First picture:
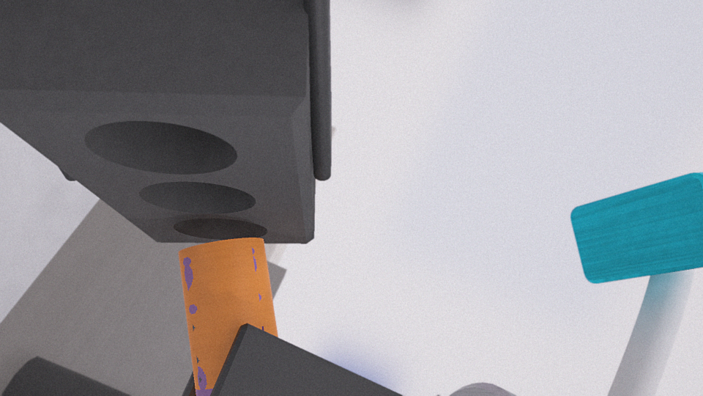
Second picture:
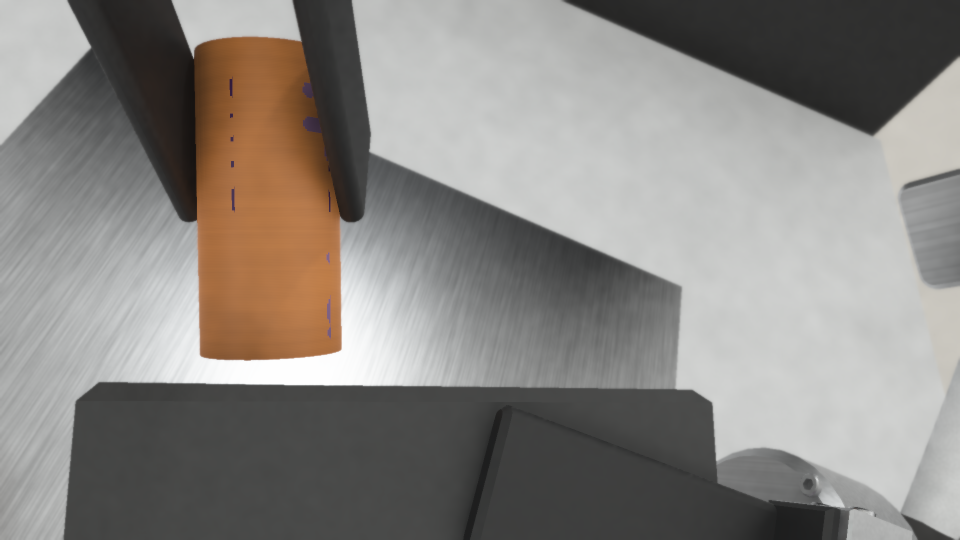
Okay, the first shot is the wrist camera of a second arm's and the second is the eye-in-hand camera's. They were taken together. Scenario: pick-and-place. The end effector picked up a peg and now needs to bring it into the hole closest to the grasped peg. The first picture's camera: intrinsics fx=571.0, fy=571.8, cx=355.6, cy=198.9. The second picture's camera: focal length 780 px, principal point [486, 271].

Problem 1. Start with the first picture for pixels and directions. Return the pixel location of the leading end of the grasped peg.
[221, 246]

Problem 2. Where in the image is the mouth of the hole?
[221, 229]

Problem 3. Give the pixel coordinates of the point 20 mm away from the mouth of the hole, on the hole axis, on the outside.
[216, 298]

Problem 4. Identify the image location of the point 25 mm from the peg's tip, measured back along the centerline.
[234, 337]

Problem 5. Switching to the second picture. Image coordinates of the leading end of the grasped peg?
[272, 351]

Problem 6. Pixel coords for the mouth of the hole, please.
[219, 390]

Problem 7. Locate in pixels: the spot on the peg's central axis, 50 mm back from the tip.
[267, 57]

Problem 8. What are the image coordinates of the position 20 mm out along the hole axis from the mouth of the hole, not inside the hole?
[226, 272]

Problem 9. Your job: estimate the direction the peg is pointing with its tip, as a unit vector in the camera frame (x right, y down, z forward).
[0.01, 1.00, 0.02]

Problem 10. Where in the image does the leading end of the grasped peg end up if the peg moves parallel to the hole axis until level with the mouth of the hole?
[270, 390]

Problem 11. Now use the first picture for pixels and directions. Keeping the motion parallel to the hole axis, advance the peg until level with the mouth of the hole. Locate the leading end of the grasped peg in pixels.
[223, 223]

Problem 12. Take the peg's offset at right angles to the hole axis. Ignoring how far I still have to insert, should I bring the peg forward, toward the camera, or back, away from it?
I should bring it back.

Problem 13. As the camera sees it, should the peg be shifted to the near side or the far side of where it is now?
the far side

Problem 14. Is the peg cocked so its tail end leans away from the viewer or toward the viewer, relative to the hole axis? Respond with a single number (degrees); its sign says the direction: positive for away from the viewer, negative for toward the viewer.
+4

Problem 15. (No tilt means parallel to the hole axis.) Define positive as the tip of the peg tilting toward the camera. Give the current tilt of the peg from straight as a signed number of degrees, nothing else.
4
